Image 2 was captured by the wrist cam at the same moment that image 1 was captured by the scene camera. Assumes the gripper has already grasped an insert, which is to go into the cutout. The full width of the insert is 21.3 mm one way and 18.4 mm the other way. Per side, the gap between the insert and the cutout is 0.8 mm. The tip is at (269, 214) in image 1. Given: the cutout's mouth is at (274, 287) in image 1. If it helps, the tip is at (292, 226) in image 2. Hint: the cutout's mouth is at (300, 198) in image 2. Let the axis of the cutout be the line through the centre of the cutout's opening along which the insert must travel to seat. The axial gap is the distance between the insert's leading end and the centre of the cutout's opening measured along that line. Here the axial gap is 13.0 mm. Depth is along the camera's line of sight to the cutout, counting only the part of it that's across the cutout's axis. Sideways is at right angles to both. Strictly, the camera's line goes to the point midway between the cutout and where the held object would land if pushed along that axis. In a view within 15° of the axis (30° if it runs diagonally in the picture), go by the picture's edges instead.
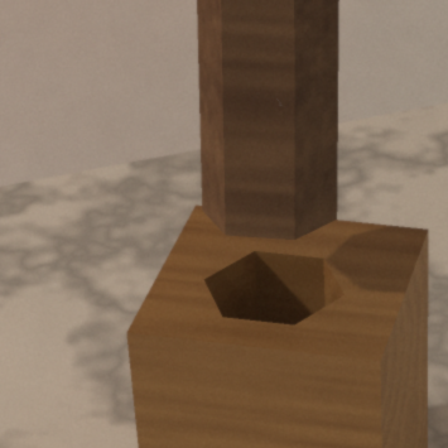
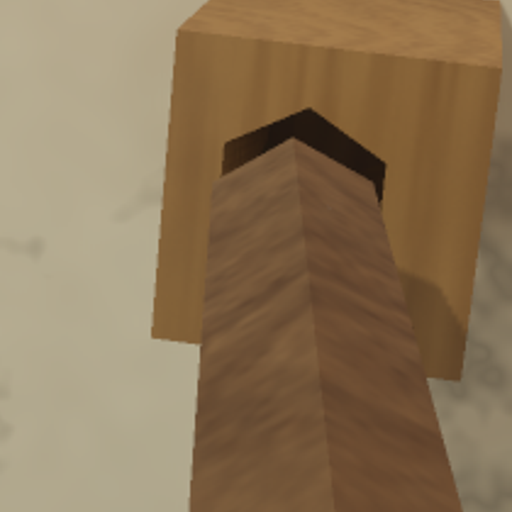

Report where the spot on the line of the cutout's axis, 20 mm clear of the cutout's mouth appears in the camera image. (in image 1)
(268, 177)

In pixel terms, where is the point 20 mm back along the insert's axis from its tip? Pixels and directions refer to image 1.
(268, 91)

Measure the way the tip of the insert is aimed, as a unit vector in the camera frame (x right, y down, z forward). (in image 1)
[-0.04, 0.86, 0.50]

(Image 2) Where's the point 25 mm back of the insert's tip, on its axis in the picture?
(299, 301)

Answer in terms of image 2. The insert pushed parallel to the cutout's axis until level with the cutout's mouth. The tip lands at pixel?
(304, 196)

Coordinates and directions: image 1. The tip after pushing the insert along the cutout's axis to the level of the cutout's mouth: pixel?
(273, 285)

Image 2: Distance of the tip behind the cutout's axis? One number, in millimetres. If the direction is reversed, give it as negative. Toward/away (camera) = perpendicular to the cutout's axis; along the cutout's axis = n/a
0

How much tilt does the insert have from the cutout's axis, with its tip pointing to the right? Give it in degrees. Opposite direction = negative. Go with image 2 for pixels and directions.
-8.0

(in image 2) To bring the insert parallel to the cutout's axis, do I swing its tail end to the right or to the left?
left

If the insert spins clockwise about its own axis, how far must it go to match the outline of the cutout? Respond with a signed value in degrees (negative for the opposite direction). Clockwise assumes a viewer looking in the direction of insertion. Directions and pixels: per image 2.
+5.3

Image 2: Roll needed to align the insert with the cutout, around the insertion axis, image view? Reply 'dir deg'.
cw 5.3

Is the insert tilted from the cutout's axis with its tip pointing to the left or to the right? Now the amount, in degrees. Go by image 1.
2.2° left

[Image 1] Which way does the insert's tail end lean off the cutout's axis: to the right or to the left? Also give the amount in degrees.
2.2° right
